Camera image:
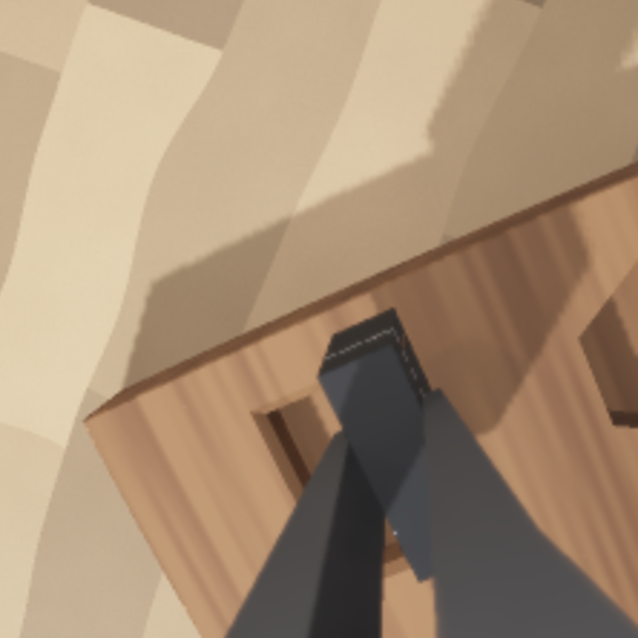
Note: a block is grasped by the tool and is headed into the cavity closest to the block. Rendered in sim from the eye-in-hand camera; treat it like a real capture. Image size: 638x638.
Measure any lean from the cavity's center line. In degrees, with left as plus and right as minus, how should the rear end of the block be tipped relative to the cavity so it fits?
+3°

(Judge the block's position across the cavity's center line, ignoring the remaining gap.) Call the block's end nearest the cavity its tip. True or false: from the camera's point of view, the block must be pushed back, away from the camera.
True

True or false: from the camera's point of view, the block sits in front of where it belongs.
True

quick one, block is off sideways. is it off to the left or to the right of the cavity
to the right
